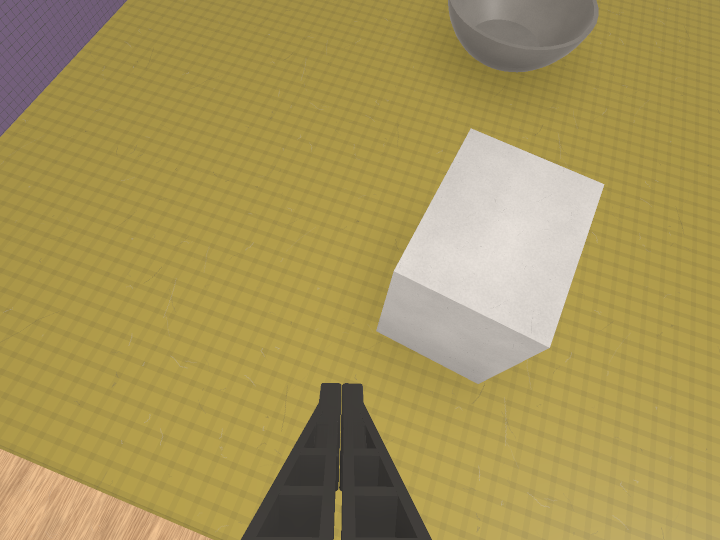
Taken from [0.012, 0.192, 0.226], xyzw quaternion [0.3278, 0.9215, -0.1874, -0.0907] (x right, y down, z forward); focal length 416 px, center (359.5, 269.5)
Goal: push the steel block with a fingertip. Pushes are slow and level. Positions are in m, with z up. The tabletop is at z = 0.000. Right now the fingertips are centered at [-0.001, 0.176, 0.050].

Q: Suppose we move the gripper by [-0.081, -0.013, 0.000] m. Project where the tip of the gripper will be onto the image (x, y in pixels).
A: [457, 263]

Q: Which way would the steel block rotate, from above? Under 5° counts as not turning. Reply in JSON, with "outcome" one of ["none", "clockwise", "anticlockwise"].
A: {"outcome": "clockwise"}
